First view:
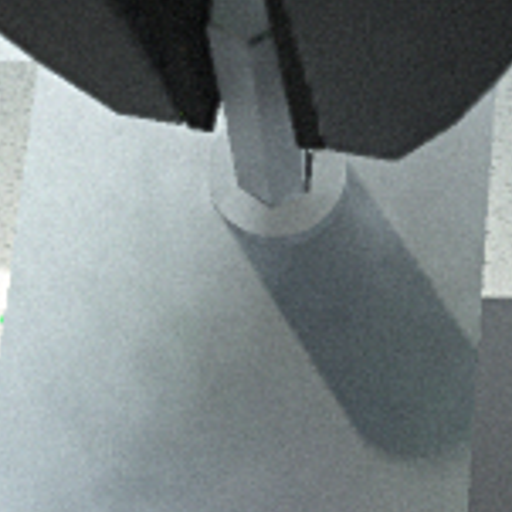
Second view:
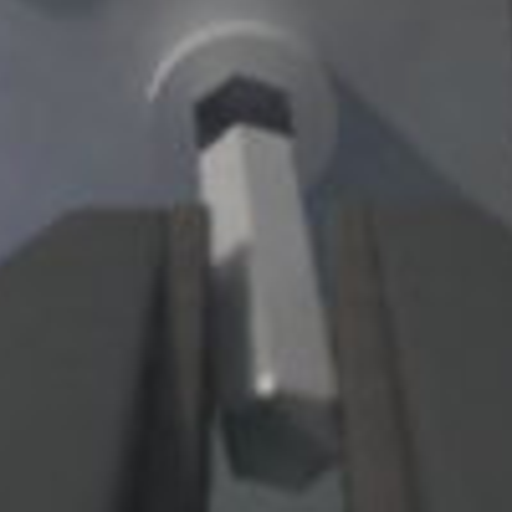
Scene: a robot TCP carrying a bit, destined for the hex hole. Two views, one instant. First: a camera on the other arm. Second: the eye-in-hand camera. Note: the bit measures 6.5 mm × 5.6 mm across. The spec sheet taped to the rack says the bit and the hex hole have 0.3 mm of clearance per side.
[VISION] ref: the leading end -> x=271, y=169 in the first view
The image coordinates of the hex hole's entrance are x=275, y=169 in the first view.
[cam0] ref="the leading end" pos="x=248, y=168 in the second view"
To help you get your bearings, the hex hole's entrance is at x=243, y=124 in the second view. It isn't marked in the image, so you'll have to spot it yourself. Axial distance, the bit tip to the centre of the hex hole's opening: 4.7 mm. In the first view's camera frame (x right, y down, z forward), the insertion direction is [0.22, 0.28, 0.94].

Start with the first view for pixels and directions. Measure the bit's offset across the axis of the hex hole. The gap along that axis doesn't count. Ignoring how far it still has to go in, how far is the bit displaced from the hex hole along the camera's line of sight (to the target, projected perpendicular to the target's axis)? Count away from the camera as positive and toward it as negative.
-1.4 mm

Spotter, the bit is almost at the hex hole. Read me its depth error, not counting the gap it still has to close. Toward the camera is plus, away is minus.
+1.4 mm

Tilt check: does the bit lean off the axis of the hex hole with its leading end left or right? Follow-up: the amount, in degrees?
1 deg left

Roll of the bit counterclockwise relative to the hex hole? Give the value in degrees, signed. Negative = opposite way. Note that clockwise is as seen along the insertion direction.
4

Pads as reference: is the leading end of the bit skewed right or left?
Left

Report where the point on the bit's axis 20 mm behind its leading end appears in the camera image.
x=261, y=90

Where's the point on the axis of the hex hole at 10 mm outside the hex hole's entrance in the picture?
x=268, y=134

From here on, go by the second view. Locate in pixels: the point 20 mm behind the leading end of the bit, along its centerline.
x=265, y=291

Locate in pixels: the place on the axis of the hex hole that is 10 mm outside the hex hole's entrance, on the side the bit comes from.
x=246, y=176

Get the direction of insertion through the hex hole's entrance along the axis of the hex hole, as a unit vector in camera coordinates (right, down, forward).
[-0.02, -0.16, 0.99]

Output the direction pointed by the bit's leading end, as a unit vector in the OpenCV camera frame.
[-0.05, -0.16, 0.99]

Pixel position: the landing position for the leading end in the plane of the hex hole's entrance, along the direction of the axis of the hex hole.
x=247, y=144

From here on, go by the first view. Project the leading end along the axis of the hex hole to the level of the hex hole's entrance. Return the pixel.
x=274, y=185
